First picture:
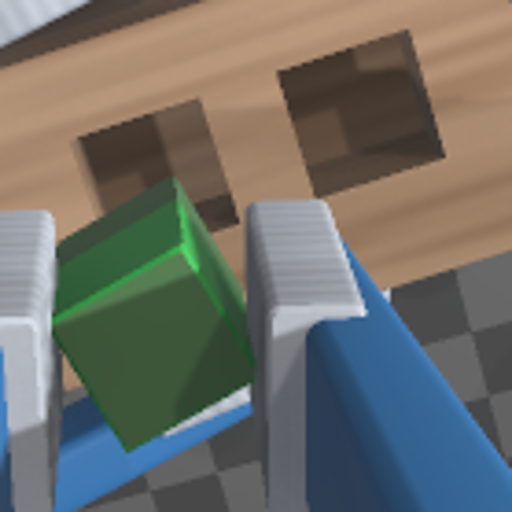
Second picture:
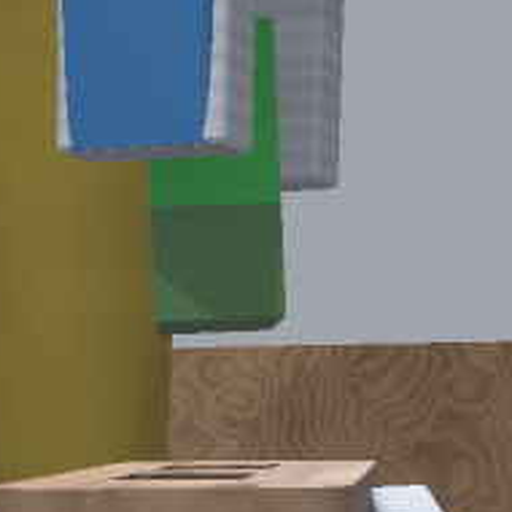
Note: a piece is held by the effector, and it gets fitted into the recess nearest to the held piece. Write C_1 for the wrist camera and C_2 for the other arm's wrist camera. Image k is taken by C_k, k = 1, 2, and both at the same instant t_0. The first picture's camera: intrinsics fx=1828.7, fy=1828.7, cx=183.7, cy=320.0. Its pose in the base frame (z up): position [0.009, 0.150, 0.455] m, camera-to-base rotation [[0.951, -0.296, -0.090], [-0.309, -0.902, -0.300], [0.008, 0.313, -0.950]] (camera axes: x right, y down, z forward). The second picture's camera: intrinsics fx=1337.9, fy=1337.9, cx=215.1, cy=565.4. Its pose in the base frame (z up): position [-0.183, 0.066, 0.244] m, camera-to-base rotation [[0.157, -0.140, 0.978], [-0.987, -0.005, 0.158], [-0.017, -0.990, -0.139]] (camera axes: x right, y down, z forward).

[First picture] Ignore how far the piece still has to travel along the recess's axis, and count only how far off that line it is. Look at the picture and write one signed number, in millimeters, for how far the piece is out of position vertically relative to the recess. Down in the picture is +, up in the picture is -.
+5 mm
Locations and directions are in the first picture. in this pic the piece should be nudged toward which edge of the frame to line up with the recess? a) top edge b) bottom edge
a
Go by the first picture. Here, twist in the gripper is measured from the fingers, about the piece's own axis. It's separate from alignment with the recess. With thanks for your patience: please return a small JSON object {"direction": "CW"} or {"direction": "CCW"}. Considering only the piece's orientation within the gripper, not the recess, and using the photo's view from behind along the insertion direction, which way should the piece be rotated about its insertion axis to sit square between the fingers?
{"direction": "CW"}
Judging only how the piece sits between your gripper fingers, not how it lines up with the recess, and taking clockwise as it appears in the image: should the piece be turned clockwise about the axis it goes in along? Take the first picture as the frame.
Yes
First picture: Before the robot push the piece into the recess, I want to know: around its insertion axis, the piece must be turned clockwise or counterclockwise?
Clockwise
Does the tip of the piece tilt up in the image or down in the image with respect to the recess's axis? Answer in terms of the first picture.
down
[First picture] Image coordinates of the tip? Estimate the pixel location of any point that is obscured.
[150, 264]
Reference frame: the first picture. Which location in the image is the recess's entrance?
[155, 182]
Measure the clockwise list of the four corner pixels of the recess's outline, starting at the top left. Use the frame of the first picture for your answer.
[68, 139], [199, 96], [240, 224], [112, 265]
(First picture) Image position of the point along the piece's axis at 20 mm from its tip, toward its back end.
[152, 309]
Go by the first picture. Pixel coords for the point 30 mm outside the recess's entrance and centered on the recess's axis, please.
[159, 246]
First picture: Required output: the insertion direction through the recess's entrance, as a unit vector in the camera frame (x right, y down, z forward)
[-0.03, -0.31, 0.95]
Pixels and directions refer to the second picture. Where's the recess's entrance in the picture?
[187, 476]
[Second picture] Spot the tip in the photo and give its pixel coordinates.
[218, 328]
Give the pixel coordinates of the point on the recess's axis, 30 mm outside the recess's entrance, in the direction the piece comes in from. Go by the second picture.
[184, 242]
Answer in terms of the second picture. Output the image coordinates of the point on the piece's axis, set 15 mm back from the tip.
[212, 207]
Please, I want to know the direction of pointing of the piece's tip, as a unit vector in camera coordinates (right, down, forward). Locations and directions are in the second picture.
[0.05, 0.99, 0.10]
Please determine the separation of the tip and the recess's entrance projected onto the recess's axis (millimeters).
19
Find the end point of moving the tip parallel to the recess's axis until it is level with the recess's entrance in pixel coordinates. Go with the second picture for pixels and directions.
[219, 476]
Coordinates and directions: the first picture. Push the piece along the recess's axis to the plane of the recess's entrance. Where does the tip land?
[148, 222]
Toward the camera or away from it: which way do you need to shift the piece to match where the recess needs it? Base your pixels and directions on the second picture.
Away
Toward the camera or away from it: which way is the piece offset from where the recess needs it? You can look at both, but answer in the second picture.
Toward
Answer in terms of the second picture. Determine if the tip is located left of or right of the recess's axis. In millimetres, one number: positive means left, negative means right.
-4
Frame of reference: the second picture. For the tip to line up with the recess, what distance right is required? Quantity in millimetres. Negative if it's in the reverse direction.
-4
